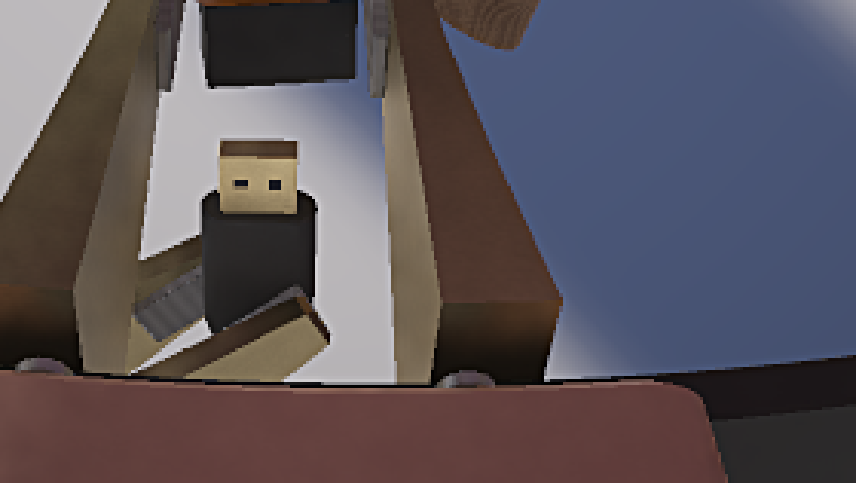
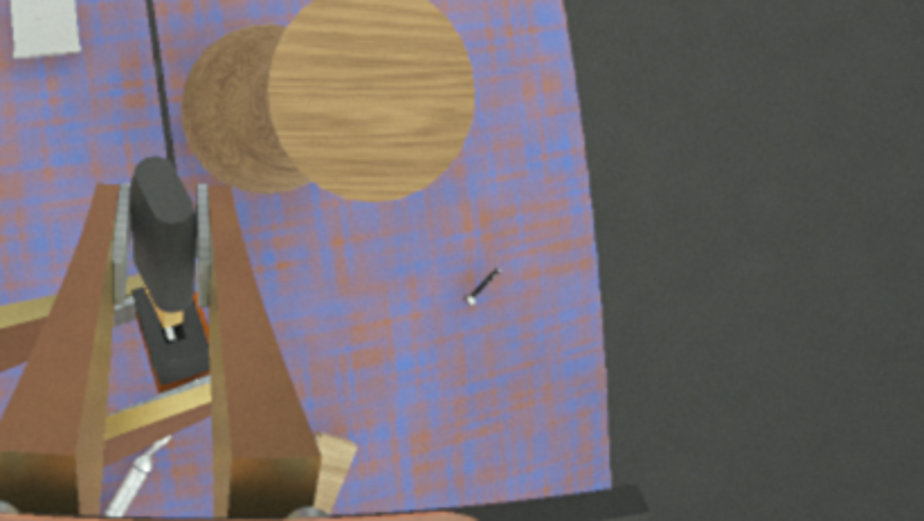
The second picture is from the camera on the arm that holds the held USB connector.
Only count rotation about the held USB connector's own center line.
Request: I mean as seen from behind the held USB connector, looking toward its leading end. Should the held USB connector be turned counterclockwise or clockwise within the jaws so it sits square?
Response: Clockwise
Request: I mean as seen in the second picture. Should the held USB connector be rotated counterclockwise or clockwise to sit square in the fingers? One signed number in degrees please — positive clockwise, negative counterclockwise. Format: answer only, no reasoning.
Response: 24
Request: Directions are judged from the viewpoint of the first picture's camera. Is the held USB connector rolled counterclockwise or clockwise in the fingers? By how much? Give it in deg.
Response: Clockwise, 24°
